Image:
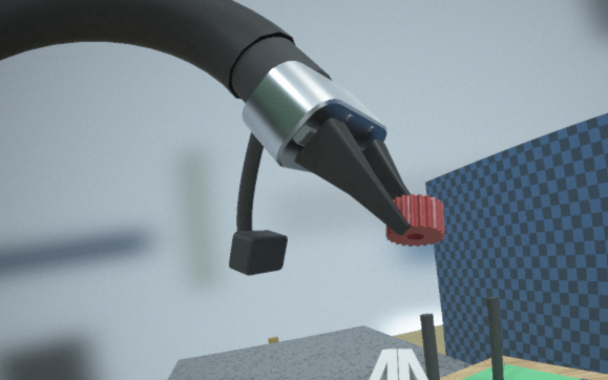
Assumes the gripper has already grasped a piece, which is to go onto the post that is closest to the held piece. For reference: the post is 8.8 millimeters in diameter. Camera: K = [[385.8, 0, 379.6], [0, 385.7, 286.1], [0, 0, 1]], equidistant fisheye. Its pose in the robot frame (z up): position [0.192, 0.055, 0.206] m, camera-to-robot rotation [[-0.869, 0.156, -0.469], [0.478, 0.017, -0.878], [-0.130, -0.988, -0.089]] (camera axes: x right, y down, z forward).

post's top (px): [426, 314]
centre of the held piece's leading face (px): [415, 236]
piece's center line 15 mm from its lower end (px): [414, 215]
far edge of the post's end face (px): [426, 313]
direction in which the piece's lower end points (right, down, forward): [0.00, 0.97, -0.24]
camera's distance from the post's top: 24.7 cm
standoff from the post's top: 49.9 mm
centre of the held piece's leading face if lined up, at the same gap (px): [416, 236]
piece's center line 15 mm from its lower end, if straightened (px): [412, 213]
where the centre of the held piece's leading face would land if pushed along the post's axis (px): [425, 314]
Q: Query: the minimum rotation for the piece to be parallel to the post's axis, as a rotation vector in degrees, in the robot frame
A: [-13, 16, 0]
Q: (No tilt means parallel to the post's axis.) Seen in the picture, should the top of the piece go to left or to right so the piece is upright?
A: left
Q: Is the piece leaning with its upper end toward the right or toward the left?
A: Its upper end is leaning toward the right.
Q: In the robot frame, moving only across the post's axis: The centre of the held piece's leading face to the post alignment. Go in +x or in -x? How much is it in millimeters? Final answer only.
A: 0.1 mm -x
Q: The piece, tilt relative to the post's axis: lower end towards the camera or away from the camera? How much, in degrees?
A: 20° towards
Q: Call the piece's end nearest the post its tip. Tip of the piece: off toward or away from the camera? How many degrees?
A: Toward, 20°
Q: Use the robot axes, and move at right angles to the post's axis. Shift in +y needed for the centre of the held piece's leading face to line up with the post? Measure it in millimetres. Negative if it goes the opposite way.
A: 1.3
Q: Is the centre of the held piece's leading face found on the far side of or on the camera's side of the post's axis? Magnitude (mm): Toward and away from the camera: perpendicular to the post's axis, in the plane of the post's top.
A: Can't tell exactly from this view: probably between 9.0 mm to the camera's side and 7.0 mm to the far side. A closer look or another angle would help.
